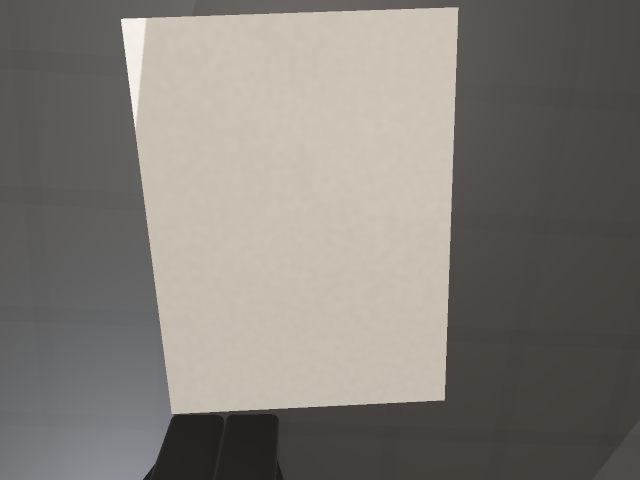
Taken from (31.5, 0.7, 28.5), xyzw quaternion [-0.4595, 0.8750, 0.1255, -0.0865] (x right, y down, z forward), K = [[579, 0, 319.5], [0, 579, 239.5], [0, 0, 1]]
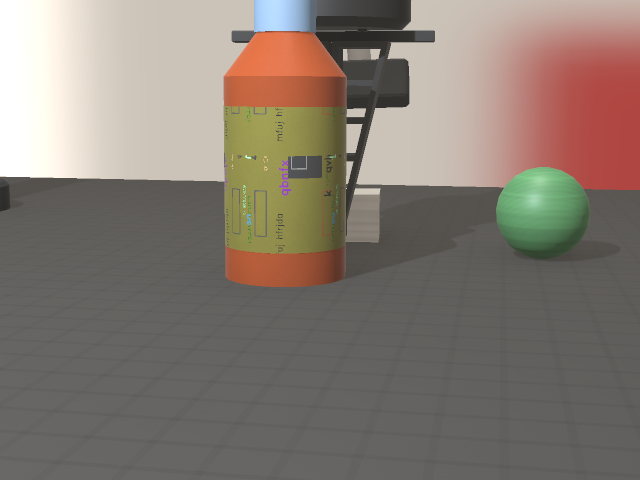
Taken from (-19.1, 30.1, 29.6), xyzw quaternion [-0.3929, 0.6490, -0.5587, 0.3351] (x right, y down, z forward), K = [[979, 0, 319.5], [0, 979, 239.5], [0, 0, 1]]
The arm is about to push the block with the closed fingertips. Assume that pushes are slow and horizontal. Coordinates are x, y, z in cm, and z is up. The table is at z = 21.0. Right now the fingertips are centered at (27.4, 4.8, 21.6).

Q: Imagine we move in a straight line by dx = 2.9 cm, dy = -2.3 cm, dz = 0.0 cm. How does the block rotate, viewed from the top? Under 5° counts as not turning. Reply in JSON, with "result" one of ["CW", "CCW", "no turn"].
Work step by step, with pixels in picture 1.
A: The push goes from (227, 473) to (236, 228).
In picture 1, it goes mostly up.
The center of mass is at (300, 195). Projected to the push's height, it's at (300, 180).
The push's line passes left of the center of mass.
Pushing up, left of the center of mass, turns it clockwise.
Answer: {"result": "CW"}
